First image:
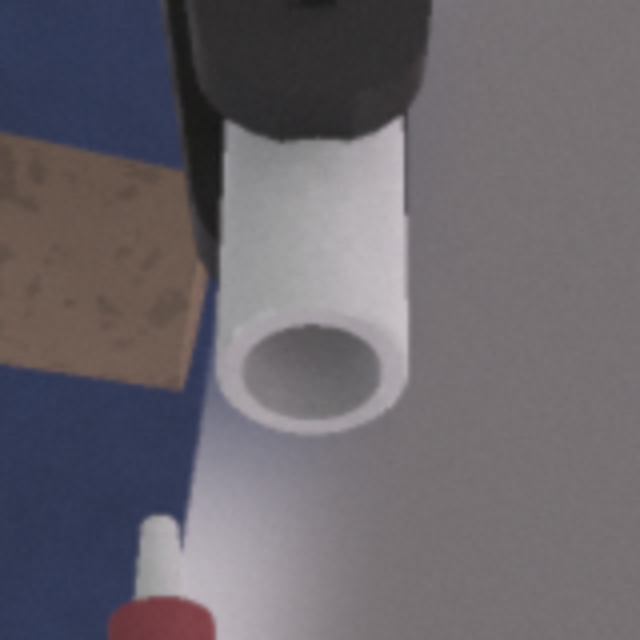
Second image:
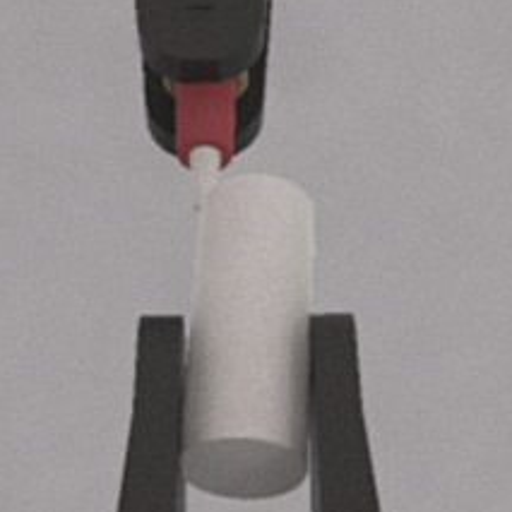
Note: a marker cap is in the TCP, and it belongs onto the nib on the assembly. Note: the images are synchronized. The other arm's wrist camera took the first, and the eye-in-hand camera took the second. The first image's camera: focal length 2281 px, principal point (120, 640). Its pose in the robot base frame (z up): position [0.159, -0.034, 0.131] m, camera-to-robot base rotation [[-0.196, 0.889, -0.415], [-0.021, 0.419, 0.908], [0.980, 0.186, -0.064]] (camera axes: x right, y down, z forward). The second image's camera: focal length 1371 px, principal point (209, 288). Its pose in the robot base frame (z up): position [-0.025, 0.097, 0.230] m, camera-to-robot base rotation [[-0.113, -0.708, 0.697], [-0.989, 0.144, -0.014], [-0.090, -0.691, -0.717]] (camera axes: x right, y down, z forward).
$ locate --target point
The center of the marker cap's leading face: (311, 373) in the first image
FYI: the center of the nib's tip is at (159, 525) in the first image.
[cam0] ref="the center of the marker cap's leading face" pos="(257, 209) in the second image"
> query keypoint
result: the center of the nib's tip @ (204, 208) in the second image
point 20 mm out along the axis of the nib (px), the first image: (153, 285)
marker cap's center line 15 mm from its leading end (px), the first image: (313, 206)
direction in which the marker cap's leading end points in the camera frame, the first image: [-0.06, 0.81, -0.58]
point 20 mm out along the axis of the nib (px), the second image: (203, 359)
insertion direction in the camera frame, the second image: [0.01, -0.85, 0.53]
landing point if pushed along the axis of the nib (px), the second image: (256, 155)
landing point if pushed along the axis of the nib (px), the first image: (318, 465)

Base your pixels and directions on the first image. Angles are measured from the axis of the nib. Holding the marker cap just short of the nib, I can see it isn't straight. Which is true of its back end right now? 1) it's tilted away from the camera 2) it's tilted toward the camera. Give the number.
1

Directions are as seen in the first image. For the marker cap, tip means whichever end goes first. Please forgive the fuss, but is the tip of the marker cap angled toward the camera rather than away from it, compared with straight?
Yes

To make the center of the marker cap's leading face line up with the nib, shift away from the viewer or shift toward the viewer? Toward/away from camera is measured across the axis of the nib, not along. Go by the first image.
away

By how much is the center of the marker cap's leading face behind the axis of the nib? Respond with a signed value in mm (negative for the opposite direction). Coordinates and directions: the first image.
-5.5

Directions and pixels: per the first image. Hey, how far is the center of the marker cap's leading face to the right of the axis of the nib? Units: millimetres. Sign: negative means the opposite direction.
10.0

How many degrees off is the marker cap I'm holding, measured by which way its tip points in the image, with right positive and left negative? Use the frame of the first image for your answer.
-4°

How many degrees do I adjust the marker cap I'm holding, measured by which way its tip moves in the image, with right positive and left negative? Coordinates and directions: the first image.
4°

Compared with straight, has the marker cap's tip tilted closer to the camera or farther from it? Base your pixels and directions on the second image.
Farther from the camera.

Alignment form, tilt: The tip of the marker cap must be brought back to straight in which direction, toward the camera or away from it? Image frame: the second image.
The tip must be brought back 4° toward the camera.
